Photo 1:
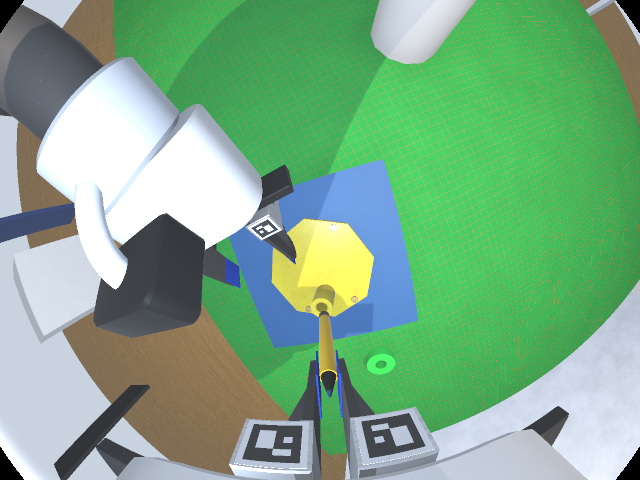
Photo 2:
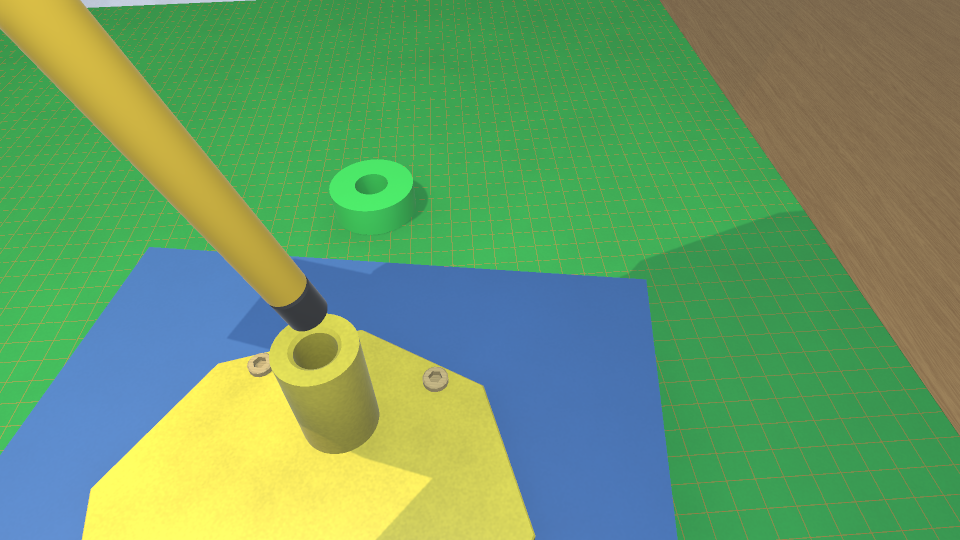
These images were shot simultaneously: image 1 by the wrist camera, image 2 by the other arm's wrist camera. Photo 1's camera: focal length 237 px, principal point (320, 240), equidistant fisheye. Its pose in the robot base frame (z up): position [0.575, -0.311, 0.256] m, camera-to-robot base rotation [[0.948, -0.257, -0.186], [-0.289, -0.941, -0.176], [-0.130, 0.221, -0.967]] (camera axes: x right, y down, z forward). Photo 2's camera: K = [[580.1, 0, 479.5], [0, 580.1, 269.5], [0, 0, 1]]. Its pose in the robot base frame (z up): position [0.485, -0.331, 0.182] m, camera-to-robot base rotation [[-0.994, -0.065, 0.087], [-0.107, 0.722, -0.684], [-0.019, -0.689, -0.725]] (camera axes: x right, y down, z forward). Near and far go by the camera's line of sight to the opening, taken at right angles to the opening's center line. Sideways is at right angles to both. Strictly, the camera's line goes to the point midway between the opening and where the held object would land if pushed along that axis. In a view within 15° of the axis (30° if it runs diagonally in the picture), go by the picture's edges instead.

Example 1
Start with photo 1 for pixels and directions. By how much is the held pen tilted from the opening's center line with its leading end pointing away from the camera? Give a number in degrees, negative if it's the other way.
13

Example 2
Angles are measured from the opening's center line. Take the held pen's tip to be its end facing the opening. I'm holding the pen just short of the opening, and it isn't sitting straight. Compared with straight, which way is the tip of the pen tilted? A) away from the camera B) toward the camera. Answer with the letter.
A

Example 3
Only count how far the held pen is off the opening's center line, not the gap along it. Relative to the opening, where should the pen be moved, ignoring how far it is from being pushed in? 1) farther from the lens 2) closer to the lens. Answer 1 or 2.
2

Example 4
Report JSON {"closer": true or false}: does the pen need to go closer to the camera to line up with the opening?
{"closer": true}

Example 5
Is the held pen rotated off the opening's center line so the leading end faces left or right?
Left
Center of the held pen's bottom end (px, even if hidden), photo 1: (324, 315)
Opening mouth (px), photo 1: (321, 308)
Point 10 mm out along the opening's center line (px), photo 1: (320, 314)
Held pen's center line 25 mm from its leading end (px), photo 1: (325, 326)
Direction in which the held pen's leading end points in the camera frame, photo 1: [-0.01, -0.02, 1.00]
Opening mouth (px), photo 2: (314, 348)
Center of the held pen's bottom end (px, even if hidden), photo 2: (310, 315)
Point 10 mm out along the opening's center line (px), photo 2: (302, 317)
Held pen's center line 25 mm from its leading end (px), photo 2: (243, 240)
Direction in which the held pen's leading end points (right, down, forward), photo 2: [0.22, 0.57, 0.79]
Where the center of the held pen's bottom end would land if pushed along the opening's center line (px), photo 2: (315, 329)
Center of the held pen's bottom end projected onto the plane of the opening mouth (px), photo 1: (324, 312)
